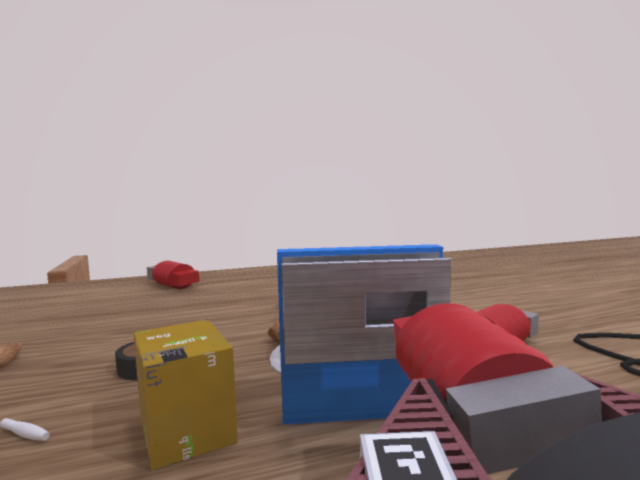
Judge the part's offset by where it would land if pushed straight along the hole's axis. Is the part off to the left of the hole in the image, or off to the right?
It's off to the right.
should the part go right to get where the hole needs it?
no
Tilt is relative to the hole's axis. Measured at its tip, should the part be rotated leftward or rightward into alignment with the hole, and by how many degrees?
Rightward, 2.1°
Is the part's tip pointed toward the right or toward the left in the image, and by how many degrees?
Toward the left, 2.1°
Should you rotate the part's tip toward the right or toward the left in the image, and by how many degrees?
Toward the right, 2.1°
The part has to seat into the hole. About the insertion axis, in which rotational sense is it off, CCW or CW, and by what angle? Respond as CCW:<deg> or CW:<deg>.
CCW:7.0
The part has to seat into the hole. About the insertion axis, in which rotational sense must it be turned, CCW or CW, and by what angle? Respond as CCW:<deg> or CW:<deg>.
CW:7.0
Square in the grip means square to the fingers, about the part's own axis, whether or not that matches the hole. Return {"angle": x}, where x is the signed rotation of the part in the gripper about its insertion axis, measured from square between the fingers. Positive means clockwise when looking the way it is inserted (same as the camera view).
{"angle": -7.1}
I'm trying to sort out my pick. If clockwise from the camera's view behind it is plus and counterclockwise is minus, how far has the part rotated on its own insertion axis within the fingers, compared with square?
-7.1°
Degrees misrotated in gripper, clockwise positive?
-7.1°
